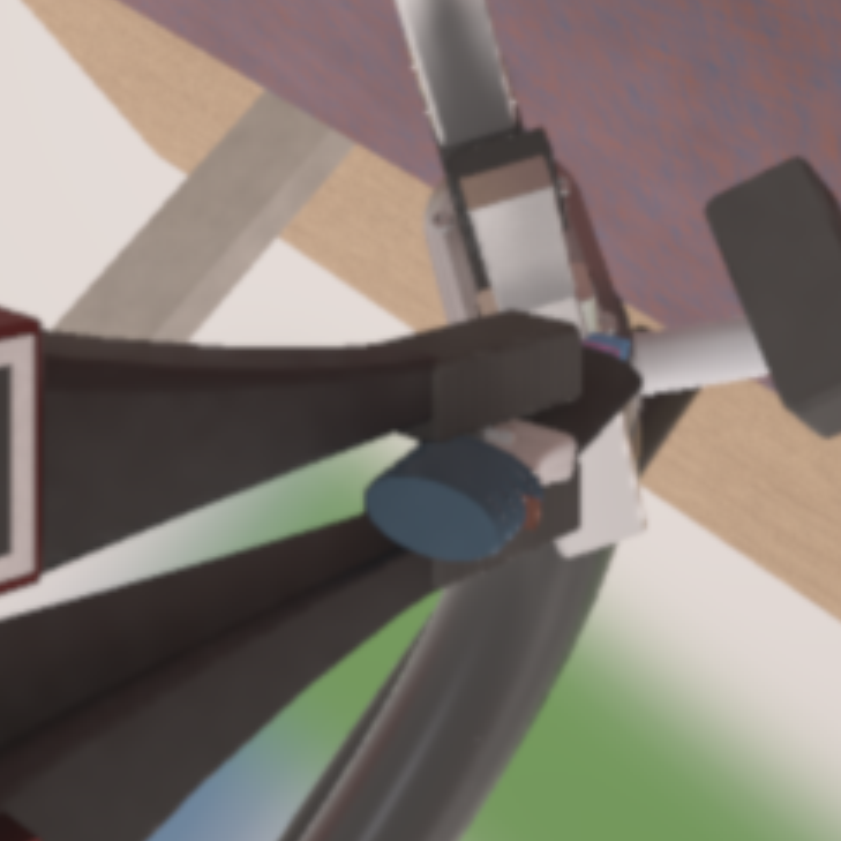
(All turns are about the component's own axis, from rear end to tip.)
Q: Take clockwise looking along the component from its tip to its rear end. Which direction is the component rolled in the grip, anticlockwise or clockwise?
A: Anticlockwise
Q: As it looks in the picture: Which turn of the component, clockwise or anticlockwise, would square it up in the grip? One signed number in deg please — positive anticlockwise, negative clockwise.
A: 9
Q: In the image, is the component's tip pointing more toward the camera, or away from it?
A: Away
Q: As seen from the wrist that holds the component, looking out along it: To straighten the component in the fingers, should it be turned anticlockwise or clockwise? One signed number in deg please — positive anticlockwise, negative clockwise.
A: 9
